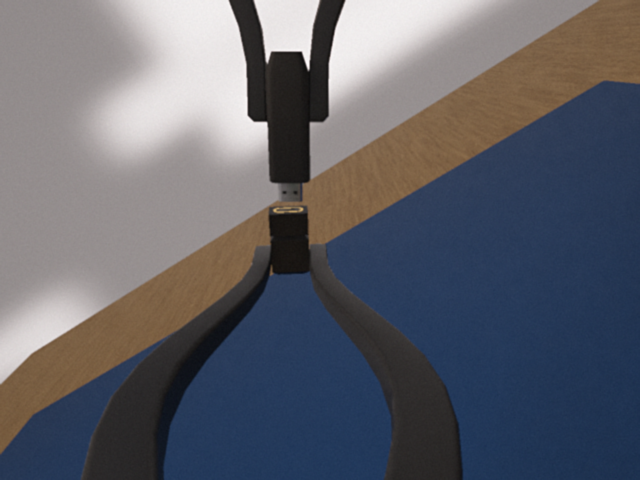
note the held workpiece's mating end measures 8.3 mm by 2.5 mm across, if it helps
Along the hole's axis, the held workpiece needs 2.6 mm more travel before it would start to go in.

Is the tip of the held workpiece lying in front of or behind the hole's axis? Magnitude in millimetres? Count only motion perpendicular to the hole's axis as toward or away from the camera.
behind, 1.3 mm

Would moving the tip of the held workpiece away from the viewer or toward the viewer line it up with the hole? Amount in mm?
toward, 1.3 mm
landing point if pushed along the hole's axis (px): [291, 208]
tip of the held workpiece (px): [290, 201]
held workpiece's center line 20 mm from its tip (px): [289, 142]

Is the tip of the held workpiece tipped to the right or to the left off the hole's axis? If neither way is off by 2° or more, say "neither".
neither

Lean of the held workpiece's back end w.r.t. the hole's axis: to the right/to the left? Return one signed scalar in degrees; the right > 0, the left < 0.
1
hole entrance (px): [288, 209]

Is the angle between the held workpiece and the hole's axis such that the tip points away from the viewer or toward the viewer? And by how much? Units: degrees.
toward, 5°

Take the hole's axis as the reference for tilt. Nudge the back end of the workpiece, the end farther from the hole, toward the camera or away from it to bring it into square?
Toward the camera

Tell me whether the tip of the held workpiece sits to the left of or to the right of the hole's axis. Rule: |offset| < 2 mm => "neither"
neither

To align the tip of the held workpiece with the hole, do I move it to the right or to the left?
left
